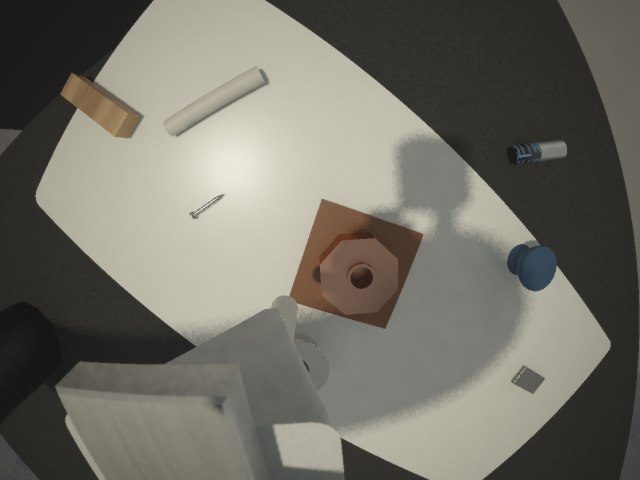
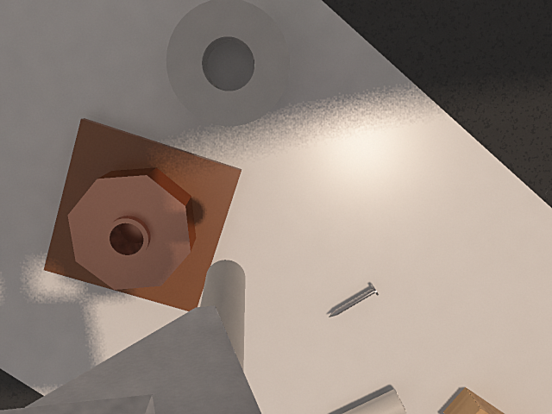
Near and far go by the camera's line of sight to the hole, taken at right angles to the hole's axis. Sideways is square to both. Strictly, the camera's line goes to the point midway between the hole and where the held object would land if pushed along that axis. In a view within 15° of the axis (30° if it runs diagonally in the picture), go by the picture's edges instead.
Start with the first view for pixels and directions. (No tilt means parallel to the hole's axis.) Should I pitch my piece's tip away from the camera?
No.
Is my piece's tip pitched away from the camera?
Yes.
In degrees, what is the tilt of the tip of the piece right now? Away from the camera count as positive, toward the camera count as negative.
+4°
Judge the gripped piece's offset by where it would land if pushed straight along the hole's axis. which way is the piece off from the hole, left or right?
left
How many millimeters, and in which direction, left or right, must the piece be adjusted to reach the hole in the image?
42.6 mm, right
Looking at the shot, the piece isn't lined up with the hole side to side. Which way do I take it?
Right
